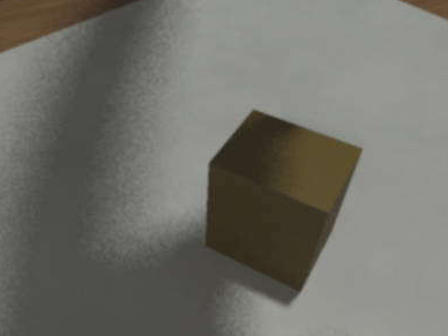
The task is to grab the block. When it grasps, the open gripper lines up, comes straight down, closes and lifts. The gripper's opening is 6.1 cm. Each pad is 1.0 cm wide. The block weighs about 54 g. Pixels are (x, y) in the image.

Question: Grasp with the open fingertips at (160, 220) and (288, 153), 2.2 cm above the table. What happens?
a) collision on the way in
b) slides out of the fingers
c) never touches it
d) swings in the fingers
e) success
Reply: b
